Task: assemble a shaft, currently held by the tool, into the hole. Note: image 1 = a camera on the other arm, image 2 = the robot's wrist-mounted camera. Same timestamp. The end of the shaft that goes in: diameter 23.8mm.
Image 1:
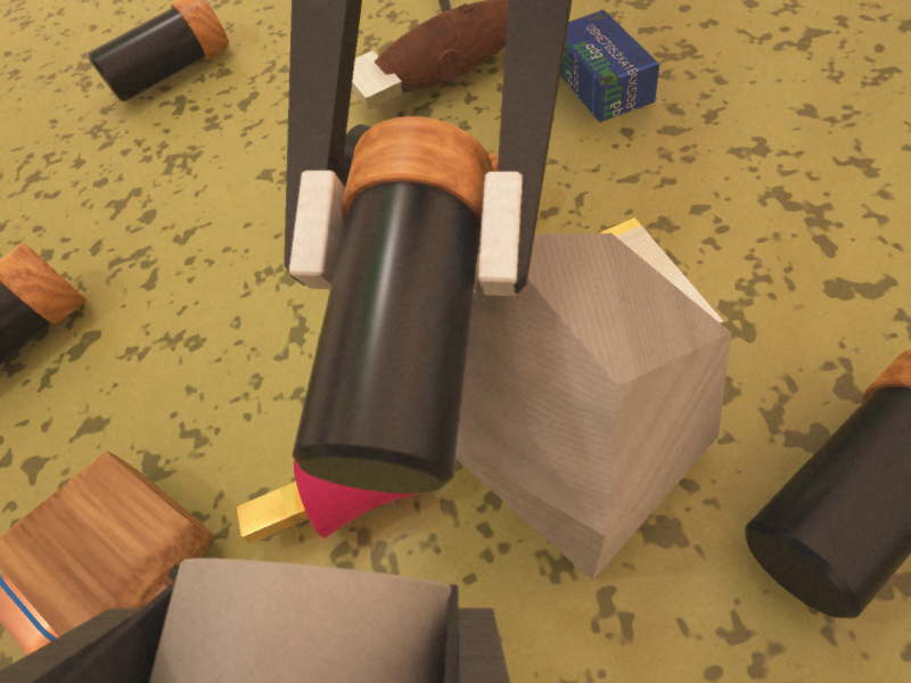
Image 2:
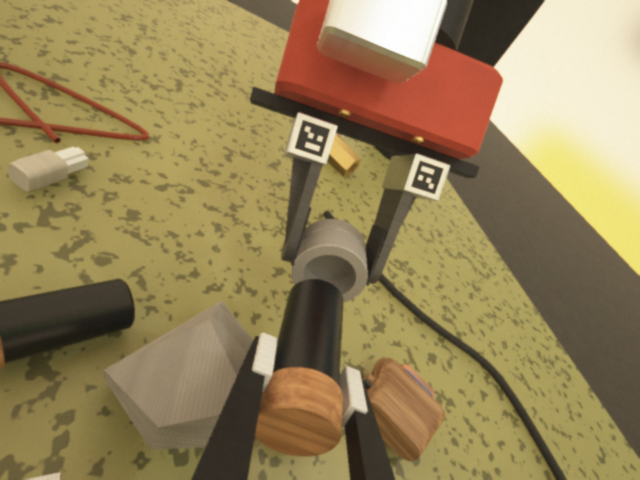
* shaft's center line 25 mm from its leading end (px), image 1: (397, 326)
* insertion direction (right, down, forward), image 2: [0.06, -0.54, 0.84]
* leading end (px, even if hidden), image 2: (316, 298)
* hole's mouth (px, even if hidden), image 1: (321, 574)
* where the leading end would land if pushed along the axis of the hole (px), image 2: (318, 278)

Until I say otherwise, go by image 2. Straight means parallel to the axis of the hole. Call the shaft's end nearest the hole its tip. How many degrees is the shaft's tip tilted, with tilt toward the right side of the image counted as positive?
2°

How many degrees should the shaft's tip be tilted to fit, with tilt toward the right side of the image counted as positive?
-2°
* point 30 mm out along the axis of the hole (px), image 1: (355, 367)
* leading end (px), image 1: (371, 477)
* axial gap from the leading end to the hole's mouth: 14.0 mm

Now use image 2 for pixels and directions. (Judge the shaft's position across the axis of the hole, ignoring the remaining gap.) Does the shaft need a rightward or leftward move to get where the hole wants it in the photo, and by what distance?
Rightward, 5.0 mm

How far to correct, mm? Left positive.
-5.0 mm
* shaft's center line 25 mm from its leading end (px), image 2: (309, 343)

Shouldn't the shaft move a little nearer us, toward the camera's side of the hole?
Yes

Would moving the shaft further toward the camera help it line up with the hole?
Yes
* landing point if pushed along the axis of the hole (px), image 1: (357, 578)
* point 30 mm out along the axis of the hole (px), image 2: (326, 324)
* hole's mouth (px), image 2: (329, 276)

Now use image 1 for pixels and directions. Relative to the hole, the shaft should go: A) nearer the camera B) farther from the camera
A

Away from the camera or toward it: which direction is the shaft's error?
Away from the camera.

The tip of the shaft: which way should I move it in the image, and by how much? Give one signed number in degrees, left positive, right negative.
-2°

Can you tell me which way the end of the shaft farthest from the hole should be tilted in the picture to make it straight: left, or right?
Left
